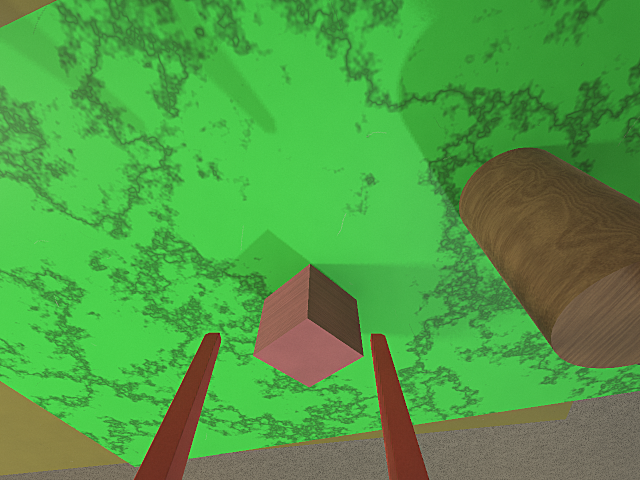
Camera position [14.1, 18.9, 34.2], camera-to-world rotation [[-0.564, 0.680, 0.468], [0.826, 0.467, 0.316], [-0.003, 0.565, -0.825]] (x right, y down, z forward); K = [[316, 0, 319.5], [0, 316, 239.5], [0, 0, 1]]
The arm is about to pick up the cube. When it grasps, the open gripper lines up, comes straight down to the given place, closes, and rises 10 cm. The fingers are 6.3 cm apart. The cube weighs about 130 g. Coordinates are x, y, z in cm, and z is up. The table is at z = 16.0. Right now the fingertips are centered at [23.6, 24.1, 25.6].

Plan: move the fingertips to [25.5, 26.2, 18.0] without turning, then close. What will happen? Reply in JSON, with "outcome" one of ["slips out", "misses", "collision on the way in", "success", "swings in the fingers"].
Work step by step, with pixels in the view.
Open fingertips: [267, 269] and [362, 270]
Their height above the table: 2.0 cm
Way in: clear.
Between the pads: nothing. They close 0.8 cm to the side of it.
Answer: {"outcome": "misses"}

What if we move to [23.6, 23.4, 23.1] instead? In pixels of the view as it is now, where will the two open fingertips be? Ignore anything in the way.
[221, 287] and [353, 288]

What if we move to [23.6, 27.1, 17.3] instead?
[295, 251] and [389, 251]
